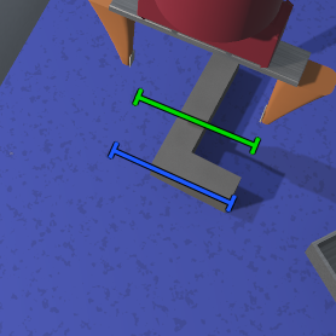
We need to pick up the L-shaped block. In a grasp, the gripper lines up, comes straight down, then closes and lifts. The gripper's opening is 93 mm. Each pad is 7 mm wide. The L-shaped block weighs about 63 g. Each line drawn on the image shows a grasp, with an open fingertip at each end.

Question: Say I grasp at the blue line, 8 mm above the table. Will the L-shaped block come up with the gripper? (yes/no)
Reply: no
